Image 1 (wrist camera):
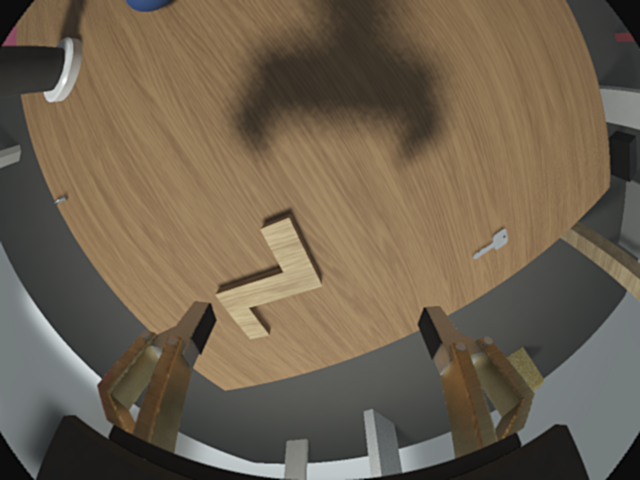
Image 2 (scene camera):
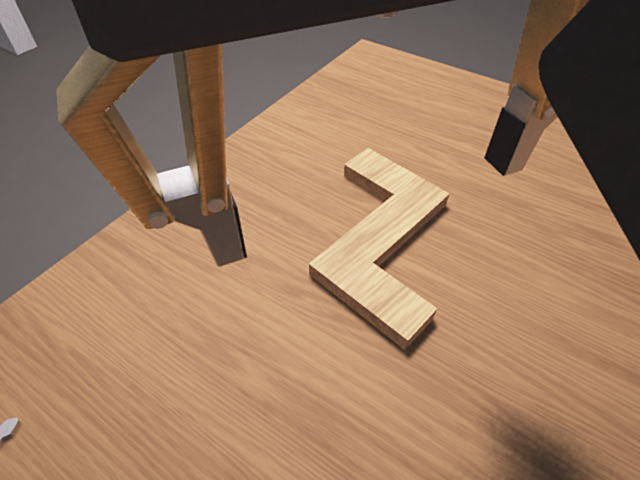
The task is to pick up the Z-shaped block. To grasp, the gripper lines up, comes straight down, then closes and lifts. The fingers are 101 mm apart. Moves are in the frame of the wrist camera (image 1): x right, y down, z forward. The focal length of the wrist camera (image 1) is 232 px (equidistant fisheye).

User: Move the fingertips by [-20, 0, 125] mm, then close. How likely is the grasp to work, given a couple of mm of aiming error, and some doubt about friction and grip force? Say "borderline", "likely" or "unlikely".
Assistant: borderline

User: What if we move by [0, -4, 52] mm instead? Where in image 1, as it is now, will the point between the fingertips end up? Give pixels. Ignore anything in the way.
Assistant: [318, 287]

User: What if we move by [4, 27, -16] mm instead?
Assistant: [325, 386]

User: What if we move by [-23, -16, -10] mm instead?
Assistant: [261, 289]

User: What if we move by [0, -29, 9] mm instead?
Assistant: [317, 255]
